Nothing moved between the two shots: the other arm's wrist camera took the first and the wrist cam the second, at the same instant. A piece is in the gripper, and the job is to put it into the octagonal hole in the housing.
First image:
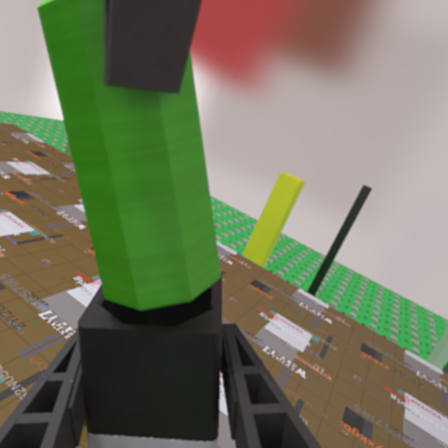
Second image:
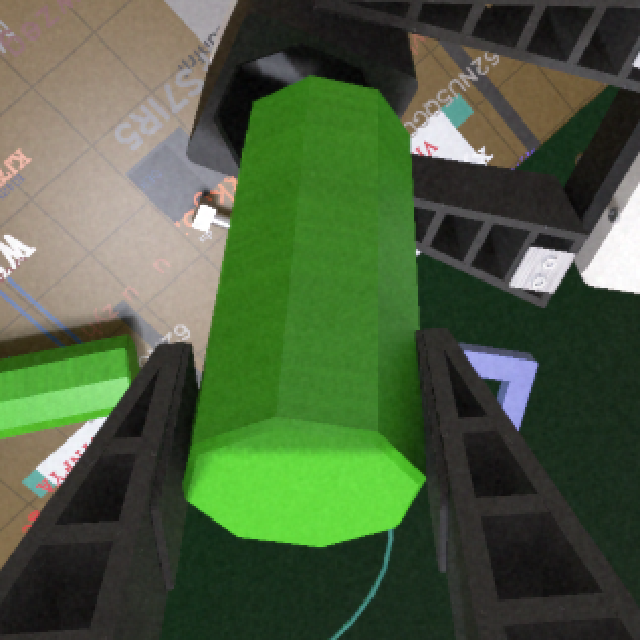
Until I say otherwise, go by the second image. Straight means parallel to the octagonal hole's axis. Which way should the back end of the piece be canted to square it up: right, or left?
It should be canted right.
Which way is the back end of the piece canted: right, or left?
It's canted left.
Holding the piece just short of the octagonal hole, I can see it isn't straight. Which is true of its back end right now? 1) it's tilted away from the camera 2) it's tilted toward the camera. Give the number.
1
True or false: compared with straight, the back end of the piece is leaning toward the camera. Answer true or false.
false
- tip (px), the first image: (163, 280)
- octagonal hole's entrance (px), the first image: (158, 294)
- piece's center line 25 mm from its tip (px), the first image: (150, 210)
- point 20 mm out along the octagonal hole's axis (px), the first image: (157, 242)
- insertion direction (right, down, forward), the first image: [-0.01, 0.96, 0.28]
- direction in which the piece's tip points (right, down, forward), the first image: [0.14, 0.95, 0.29]
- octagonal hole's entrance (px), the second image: (300, 120)
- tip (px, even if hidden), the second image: (326, 139)
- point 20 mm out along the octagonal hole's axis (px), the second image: (297, 166)
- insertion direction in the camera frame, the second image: [-0.04, -0.50, 0.86]
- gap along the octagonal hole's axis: 8.6 mm
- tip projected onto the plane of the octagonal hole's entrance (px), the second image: (326, 121)
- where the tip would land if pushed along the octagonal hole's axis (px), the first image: (163, 303)
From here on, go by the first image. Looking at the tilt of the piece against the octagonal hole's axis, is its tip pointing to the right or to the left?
right
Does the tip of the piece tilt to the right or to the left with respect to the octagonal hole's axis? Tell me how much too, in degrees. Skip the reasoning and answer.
9° right
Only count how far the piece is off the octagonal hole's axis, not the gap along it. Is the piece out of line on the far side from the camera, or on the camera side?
On the camera side, 6.2 mm.
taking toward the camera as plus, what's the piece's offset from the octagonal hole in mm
+6.2 mm
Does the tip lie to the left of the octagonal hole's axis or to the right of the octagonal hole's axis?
right
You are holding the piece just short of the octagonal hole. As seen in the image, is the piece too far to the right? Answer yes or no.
Yes
